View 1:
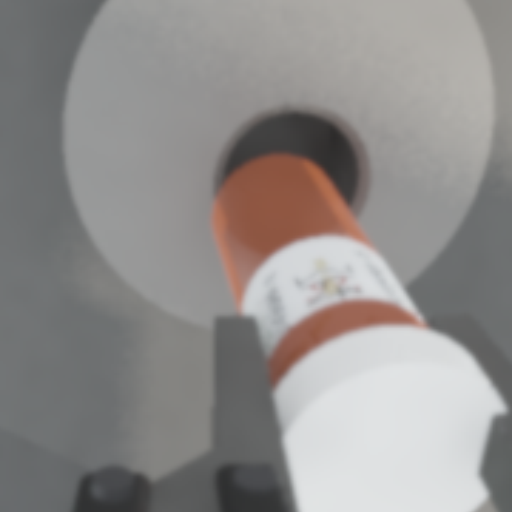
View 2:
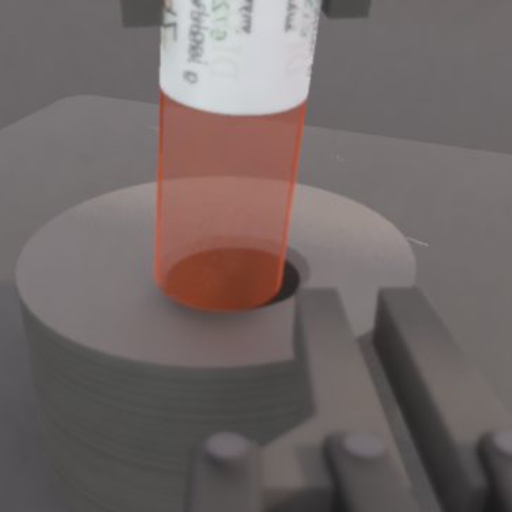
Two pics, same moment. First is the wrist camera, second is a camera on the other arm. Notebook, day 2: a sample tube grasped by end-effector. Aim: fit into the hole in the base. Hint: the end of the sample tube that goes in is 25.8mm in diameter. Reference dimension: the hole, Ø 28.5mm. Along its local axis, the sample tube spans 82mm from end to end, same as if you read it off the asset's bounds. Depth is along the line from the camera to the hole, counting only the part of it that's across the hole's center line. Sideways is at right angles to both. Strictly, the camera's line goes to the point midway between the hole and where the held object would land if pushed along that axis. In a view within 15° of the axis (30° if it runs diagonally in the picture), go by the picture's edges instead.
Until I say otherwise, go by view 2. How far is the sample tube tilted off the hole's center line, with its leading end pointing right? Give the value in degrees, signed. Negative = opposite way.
-5

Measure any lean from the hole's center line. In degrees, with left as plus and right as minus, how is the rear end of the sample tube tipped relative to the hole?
-5°

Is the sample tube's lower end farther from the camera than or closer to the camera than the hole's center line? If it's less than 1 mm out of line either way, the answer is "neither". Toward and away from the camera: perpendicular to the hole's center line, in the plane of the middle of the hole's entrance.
Closer

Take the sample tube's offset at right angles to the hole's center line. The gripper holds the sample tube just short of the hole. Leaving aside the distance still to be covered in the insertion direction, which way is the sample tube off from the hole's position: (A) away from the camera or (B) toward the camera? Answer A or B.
B

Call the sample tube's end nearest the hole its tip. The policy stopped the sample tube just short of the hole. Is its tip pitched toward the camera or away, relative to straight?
Its tip is pitched away from the camera.
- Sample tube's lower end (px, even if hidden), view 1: (273, 213)
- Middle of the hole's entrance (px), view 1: (291, 184)
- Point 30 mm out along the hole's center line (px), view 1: (314, 235)
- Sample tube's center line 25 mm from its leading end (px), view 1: (298, 267)
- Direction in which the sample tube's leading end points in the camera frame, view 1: [-0.09, -0.54, 0.83]
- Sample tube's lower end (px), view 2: (217, 278)
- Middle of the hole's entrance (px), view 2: (232, 270)
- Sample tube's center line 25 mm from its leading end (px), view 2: (226, 166)
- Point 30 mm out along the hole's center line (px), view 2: (232, 132)
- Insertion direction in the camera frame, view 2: [0.03, 0.83, 0.55]
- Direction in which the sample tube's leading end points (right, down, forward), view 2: [-0.05, 0.79, 0.61]
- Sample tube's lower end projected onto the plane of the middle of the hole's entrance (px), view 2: (217, 284)
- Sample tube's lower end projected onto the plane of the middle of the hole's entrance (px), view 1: (272, 211)
